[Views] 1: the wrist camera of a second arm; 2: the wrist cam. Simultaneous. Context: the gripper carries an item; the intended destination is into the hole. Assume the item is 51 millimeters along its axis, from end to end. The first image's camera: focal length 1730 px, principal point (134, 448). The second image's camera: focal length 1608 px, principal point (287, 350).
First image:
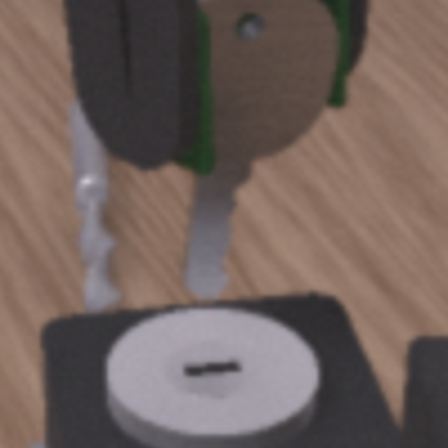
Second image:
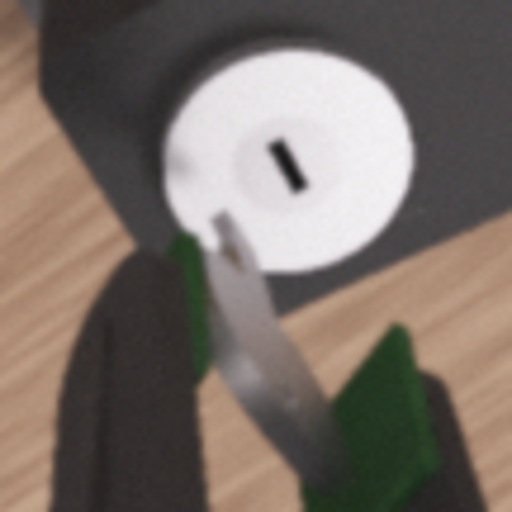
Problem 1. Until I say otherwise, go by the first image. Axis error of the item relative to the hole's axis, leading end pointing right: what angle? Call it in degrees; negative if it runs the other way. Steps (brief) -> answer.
Leading end at (206, 293)
30 mm back along its center line: (231, 120)
If it were straight, that would be at (211, 112)
The difference has a component of 19.8 px right
At about 7.27 px/mm, that's 19.8 / 7.27 = 2.7 mm
Its back end leans asin(2.7 / 30) = 5° that way, so its leading end points left
Answer: -5

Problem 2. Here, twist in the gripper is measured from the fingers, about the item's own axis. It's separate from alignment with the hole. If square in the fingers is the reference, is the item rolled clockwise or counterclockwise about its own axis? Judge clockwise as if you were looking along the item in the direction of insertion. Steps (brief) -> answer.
Across its leading end, its midline runs from (198, 293) to (214, 292)
Square in the fingers, that would run from (200, 296) to (212, 290)
So it's rolled about 26° clockwise
Answer: clockwise

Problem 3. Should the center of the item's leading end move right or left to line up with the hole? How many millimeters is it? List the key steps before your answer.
Leading end at (206, 293), hole at (212, 369)
Gap along the axis ≈ 7.3 mm
Pushed straight in, it lands at (205, 333)
Its miss has a component of 8.1 px left
Scale that way ≈ 6.69 px/mm
Offset = 8.1 / 6.69 = 1.2 mm
Answer: right, 1.2 mm

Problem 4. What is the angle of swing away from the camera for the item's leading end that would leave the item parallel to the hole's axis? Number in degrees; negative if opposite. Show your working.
Leading end at (206, 293)
30 mm back along its center line: (231, 120)
If it were straight, that would be at (211, 112)
The difference has a component of 6.6 px towards the camera
At about 3.53 px/mm, that's 6.6 / 3.53 = 1.9 mm
Its back end leans asin(1.9 / 30) = 4° that way, so its leading end points away from the camera
Answer: -4

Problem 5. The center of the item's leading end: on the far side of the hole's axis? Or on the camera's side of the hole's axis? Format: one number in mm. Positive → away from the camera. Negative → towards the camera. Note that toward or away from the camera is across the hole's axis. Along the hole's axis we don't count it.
+9.0

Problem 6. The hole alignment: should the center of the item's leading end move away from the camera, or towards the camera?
towards
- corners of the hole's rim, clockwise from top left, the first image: (182, 366), (238, 360), (242, 371), (185, 377)
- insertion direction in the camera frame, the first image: [0.00, 0.77, 0.63]
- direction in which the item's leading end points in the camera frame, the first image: [-0.08, 0.73, 0.68]
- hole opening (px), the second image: (288, 166)
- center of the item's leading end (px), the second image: (226, 221)
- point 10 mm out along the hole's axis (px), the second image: (297, 205)
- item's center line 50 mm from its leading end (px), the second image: (286, 436)
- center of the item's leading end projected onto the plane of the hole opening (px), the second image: (221, 192)
